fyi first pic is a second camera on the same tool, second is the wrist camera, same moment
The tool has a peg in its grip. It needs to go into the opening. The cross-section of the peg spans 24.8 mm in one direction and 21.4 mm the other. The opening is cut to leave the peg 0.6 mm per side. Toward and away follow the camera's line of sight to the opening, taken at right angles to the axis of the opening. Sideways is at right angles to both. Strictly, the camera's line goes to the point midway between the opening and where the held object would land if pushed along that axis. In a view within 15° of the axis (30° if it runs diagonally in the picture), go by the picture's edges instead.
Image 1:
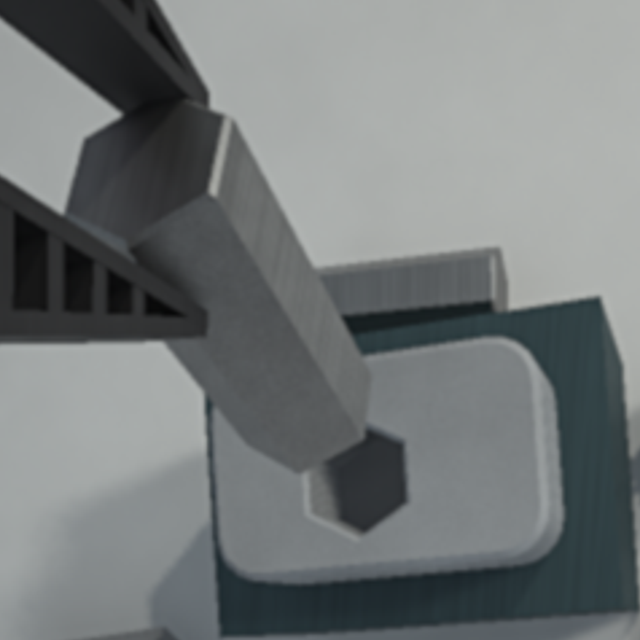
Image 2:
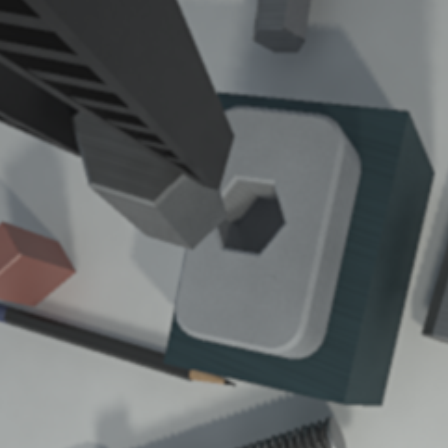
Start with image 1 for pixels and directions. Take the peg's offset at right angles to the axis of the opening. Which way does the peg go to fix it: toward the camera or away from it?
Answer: Away from the camera, 6.0 mm.

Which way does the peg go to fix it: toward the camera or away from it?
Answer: Away from the camera, 6.0 mm.

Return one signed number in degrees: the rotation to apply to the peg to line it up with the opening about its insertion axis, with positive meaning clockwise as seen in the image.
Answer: -4.6

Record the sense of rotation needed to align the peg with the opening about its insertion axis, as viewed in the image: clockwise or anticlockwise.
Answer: anticlockwise

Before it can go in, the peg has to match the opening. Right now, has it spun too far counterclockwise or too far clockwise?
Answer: clockwise

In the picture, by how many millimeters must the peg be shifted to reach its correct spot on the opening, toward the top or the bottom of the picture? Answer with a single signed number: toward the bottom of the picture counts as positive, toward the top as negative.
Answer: +7.9 mm

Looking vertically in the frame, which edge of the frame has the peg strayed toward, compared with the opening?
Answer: The top edge

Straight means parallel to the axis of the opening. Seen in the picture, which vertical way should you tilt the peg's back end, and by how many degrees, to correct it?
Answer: Down, 18.0°

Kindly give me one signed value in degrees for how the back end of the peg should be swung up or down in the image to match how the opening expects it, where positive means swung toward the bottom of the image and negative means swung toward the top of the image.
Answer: +18.0°

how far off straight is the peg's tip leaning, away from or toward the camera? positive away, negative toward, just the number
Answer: -9.9°

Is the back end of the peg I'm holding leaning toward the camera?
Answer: No.
